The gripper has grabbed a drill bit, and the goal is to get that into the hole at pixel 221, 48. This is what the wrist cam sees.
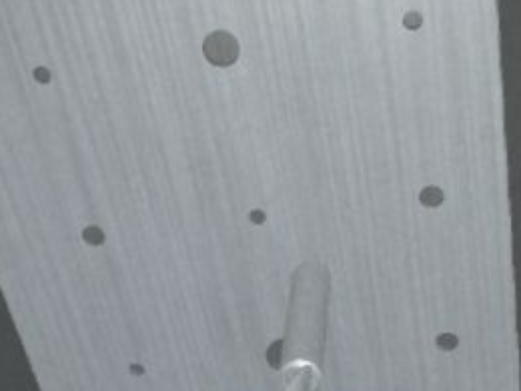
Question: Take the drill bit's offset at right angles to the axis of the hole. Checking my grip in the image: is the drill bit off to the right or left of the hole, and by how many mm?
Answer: Right, 22.9 mm
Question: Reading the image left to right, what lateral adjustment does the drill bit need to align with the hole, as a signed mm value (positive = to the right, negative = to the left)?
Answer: -22.9 mm
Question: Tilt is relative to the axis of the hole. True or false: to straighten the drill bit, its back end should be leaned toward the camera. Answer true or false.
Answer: false
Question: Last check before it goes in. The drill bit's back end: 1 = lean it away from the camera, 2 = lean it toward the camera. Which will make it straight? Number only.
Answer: 1
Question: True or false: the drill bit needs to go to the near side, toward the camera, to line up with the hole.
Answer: True
